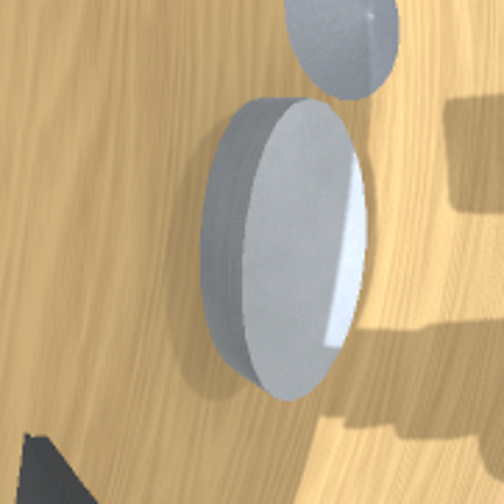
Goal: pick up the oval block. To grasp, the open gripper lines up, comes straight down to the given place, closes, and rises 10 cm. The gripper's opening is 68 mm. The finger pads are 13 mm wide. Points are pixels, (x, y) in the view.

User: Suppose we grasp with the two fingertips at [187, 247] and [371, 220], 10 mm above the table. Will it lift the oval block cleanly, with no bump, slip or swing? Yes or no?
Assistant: Yes
